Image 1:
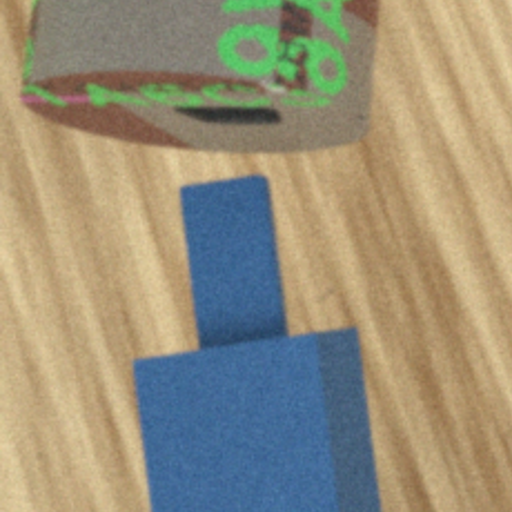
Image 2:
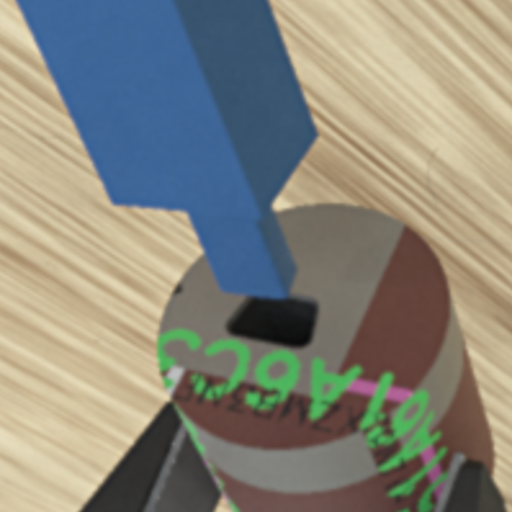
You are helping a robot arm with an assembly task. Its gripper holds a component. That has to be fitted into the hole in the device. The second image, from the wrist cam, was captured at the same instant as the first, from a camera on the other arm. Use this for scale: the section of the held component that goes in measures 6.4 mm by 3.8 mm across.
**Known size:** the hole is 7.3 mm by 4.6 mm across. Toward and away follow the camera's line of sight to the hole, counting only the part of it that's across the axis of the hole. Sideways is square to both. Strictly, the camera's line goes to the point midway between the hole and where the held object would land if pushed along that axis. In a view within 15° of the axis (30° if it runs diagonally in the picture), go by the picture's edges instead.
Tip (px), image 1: (228, 181)
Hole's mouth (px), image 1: (233, 115)
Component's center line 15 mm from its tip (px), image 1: (253, 376)
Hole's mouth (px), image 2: (276, 317)
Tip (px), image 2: (263, 280)
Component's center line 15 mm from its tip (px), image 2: (206, 145)
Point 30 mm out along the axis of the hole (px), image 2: (181, 94)
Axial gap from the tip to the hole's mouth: 0.0051 m
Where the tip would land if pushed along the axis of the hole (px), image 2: (277, 314)
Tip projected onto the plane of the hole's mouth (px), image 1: (235, 116)

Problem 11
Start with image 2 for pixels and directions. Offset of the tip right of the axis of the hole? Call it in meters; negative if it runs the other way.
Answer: 0.0002

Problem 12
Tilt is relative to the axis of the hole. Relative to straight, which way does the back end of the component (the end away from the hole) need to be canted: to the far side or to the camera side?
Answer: Camera side

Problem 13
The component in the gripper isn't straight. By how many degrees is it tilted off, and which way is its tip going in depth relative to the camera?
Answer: 13°, tip toward the camera

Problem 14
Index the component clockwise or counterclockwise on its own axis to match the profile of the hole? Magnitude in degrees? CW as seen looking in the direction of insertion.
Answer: 0 deg
